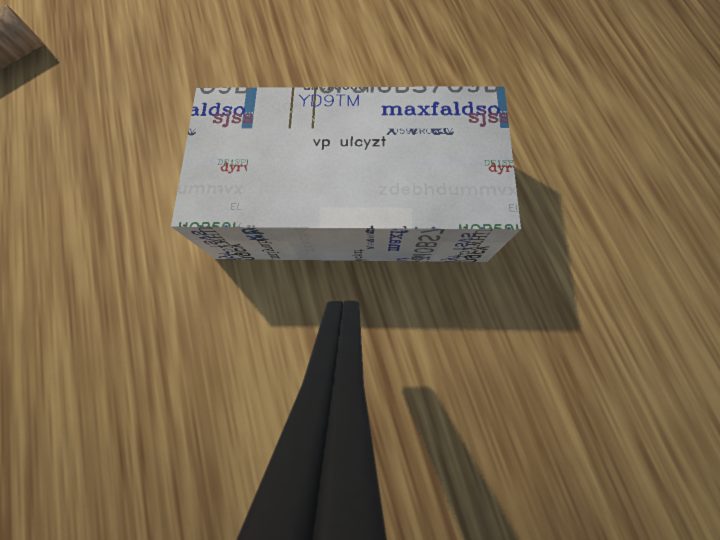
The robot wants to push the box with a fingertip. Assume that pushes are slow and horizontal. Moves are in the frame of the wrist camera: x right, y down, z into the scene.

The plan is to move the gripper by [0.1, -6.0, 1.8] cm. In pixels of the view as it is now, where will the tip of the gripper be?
[347, 160]

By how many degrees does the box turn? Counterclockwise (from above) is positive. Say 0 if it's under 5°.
0

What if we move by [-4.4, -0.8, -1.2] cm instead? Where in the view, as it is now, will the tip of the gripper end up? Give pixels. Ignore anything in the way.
[217, 285]

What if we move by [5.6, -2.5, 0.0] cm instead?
[490, 238]

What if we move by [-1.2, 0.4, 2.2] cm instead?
[318, 307]
